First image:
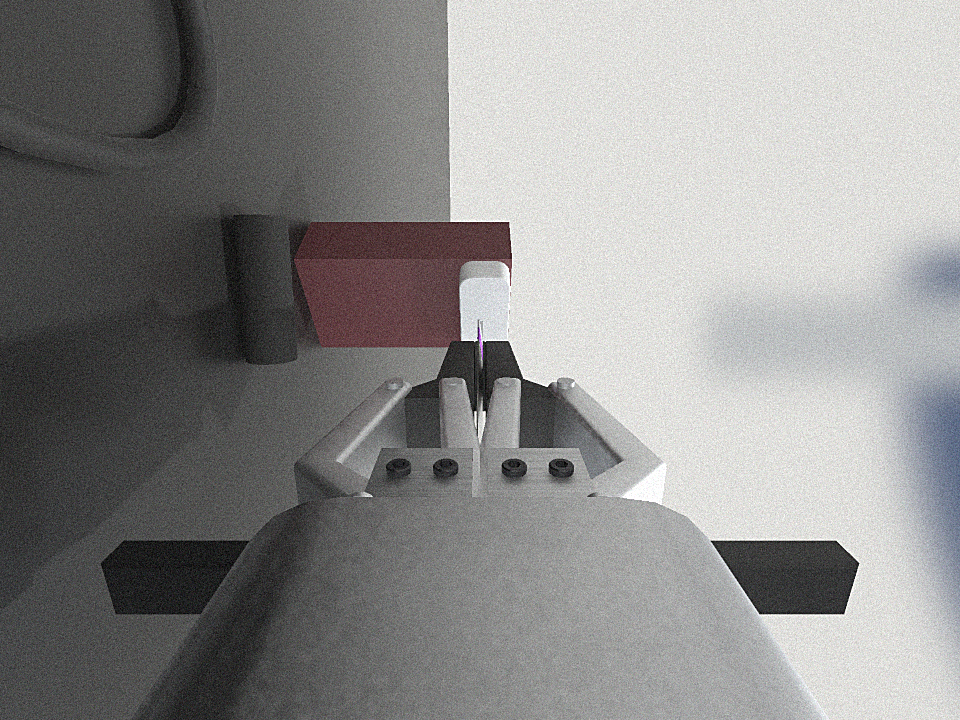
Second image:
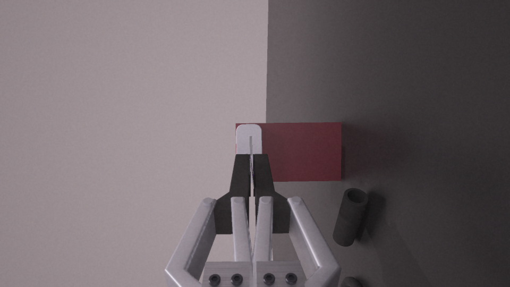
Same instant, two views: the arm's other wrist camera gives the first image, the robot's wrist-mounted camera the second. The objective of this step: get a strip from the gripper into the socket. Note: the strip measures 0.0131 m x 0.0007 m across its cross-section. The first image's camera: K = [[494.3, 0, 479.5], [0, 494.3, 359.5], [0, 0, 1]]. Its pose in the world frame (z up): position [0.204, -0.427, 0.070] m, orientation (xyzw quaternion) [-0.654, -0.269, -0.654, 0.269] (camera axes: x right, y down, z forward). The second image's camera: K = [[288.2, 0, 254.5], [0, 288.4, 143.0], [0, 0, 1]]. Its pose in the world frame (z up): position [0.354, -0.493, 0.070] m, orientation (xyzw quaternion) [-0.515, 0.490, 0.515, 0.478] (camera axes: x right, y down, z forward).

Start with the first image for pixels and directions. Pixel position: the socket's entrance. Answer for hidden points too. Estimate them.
(480, 334)

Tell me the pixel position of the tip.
(480, 332)

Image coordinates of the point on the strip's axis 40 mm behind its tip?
(479, 421)

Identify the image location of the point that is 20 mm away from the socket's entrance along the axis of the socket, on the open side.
(480, 370)

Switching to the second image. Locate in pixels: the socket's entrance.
(251, 145)

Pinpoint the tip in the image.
(251, 165)

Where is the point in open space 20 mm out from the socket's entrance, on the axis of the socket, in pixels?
(251, 148)

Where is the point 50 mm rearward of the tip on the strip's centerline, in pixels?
(252, 175)

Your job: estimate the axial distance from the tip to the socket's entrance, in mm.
12.7 mm

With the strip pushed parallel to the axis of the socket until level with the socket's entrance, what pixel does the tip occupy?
(251, 163)

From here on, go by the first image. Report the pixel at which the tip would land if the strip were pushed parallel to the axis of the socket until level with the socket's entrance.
(480, 310)

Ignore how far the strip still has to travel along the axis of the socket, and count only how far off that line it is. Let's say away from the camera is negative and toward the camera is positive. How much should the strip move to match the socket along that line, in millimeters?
-12.8 mm

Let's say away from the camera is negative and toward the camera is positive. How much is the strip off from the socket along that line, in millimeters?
+12.8 mm

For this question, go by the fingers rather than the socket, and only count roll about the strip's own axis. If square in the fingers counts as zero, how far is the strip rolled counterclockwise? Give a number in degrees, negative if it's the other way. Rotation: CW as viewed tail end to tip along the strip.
6

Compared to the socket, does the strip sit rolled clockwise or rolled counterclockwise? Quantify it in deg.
counterclockwise, 6°

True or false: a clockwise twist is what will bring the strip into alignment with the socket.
True

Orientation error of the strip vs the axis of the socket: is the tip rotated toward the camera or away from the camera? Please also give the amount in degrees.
toward, 2°

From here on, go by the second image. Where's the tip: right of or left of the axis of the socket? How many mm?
right, 0.1 mm

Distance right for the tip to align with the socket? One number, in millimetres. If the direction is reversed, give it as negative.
-0.1
